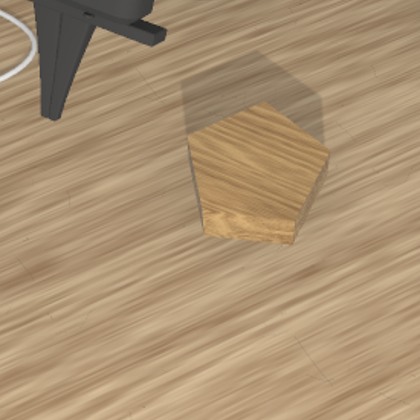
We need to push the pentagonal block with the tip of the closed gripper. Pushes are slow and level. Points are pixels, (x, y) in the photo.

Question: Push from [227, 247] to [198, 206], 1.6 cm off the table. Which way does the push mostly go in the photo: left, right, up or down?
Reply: up

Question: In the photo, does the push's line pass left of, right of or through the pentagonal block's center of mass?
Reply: Left of it

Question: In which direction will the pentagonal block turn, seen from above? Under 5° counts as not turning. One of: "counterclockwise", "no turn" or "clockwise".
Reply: clockwise
